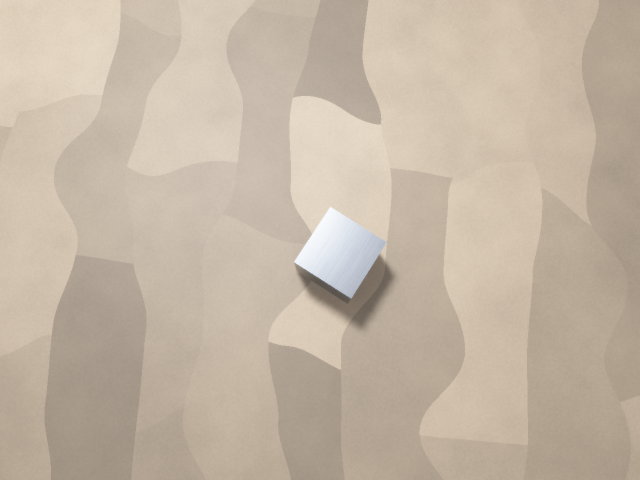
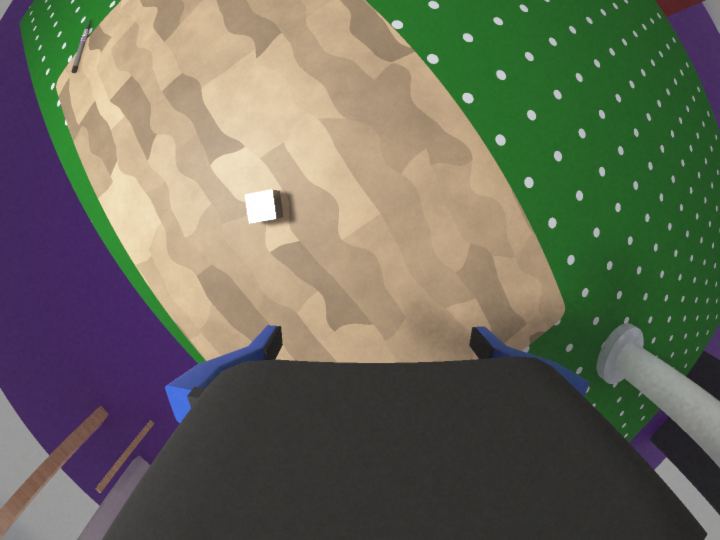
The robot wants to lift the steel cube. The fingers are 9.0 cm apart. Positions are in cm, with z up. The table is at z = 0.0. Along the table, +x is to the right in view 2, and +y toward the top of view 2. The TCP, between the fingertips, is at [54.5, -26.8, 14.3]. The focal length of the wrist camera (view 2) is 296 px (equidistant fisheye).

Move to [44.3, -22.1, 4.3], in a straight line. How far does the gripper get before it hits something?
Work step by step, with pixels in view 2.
Path of the gripper's tip: [378, 338] to [242, 223]
Height above the table: 14.3 cm to 4.3 cm
Nothing is in the way.
Answer: All the way

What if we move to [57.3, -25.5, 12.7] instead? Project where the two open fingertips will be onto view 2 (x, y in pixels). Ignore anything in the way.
[342, 298] and [508, 298]

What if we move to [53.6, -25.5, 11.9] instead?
[274, 293] and [442, 295]

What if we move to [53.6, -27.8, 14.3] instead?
[267, 353] and [451, 355]

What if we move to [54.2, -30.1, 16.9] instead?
[271, 423] and [470, 422]

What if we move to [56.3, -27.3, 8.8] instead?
[330, 305] and [465, 305]

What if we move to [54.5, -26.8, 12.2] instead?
[291, 318] and [457, 319]

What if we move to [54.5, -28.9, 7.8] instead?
[307, 321] and [435, 322]

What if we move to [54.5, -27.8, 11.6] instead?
[295, 329] and [452, 330]
